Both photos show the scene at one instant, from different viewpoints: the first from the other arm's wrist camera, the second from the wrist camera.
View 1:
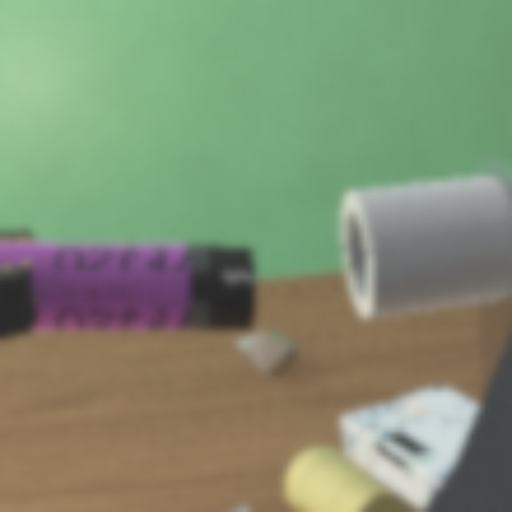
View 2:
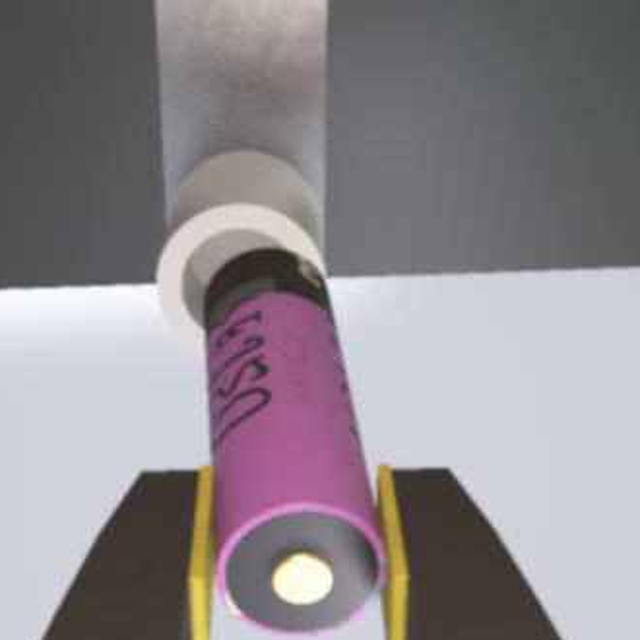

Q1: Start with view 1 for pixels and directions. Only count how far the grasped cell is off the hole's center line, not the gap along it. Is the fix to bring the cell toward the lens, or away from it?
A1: Toward the lens, 6.7 mm.
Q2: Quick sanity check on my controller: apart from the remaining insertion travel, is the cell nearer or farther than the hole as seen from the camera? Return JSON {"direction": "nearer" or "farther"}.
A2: {"direction": "farther"}
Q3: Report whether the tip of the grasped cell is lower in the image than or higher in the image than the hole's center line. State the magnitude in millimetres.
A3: Lower, 4.8 mm
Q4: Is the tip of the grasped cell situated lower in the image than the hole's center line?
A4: Yes
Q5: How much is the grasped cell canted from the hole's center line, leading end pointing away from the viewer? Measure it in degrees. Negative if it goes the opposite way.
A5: -1
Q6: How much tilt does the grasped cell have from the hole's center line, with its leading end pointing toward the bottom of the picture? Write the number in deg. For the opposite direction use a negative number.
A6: 8
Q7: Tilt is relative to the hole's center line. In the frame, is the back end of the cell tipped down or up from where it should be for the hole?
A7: up
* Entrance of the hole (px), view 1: (357, 255)
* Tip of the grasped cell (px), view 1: (252, 288)
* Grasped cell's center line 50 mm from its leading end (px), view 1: (50, 286)
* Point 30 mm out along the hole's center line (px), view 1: (236, 270)
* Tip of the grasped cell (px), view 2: (266, 304)
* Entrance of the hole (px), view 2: (241, 287)
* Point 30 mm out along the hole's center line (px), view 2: (237, 351)
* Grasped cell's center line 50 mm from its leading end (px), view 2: (289, 479)
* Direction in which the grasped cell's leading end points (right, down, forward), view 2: [-0.07, -0.58, 0.81]
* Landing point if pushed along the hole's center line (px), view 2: (267, 252)
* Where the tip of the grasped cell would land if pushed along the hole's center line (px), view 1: (354, 274)
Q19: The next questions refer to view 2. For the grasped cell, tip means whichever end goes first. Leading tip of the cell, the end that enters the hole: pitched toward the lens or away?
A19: Toward the lens
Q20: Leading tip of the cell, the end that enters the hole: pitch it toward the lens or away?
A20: Away
